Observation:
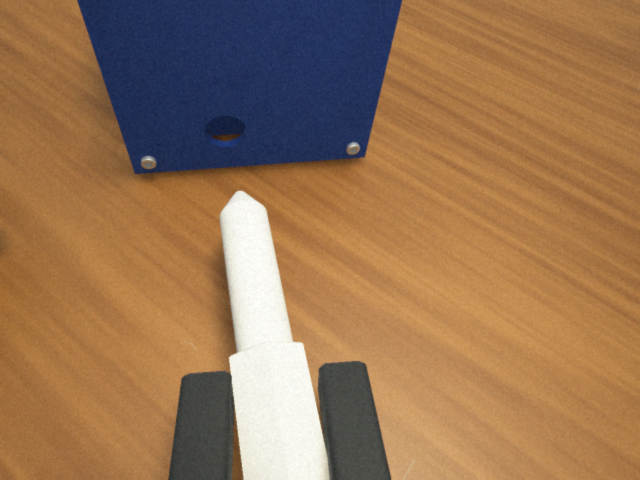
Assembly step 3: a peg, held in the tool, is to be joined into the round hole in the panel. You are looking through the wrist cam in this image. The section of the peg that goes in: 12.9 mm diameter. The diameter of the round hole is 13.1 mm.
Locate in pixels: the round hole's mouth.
[225, 131]
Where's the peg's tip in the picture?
[239, 194]
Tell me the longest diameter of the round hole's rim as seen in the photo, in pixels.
41
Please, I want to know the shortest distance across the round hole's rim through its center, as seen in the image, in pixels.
31
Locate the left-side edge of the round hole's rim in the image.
[204, 133]
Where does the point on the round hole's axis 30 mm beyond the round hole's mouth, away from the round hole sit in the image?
[233, 204]
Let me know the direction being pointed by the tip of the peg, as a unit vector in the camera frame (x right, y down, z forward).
[-0.22, -0.81, 0.55]
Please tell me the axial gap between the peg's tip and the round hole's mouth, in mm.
28.8
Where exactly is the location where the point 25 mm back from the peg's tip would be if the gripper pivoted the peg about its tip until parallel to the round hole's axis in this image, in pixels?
[248, 269]
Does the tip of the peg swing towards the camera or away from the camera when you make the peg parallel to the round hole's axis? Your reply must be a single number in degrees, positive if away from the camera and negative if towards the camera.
0
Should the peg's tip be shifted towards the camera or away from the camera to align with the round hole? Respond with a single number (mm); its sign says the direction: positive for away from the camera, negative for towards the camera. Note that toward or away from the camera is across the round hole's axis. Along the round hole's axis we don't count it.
2.7
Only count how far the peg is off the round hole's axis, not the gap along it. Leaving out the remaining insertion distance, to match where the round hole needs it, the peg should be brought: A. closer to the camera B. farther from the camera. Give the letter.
B
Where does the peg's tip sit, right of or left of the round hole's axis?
Right
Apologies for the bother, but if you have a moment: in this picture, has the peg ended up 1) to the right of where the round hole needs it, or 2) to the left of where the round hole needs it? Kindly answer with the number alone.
1
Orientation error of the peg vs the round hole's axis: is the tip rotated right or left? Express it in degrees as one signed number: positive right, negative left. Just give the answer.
-2
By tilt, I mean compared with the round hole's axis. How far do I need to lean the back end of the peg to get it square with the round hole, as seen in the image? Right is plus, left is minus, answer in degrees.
-2°
